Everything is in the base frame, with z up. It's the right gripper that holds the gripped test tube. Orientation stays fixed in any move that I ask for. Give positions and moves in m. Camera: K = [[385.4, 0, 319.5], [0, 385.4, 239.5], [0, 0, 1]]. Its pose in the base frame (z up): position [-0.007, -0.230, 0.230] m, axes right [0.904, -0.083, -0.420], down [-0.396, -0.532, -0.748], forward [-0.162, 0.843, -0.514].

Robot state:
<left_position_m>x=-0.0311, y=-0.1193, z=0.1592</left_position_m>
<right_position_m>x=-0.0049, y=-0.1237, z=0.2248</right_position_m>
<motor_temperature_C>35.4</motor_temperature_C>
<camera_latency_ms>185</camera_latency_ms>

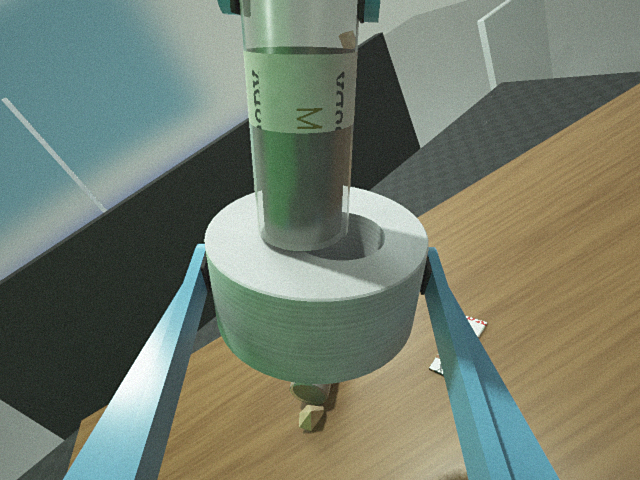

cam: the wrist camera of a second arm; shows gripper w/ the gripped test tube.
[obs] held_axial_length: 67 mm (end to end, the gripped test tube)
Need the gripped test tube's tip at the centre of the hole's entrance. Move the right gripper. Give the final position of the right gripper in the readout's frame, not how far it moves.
x=0.0046, y=-0.1251, z=0.2194
